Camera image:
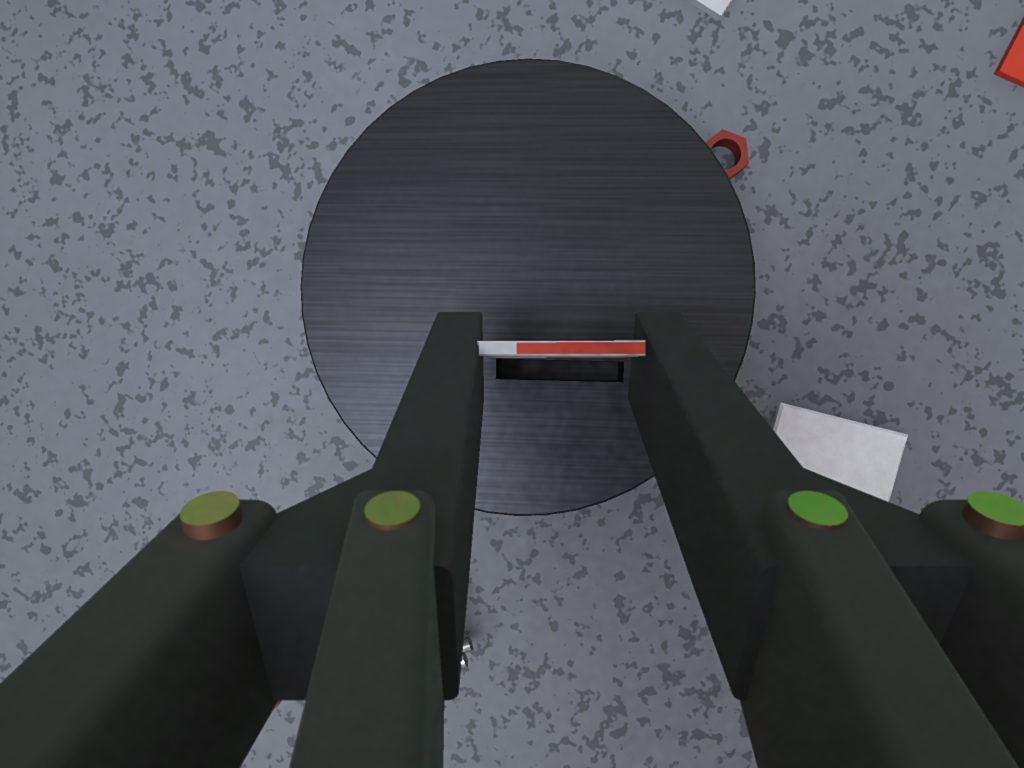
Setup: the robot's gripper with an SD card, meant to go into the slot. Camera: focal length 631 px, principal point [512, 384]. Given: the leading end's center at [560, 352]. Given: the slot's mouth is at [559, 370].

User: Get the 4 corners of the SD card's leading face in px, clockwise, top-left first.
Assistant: [498, 347], [622, 347], [622, 358], [498, 358]
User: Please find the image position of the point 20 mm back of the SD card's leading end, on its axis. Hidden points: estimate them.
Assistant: [560, 350]
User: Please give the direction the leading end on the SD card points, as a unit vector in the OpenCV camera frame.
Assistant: [0.07, -0.03, 1.00]
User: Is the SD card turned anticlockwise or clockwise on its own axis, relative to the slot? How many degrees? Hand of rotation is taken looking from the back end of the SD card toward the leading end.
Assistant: Anticlockwise, 1°
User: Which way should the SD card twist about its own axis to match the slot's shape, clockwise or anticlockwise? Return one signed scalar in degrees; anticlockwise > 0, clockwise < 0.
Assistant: -1
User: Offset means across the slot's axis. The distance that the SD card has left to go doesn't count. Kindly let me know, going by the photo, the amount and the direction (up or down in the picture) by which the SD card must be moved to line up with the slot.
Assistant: Down, 3.5 mm
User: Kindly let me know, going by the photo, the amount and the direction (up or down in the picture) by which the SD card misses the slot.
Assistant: Up, 3.5 mm
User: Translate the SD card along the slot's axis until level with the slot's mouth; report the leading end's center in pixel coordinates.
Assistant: [560, 353]
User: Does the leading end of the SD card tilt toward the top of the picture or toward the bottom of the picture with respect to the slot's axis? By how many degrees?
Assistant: 0°
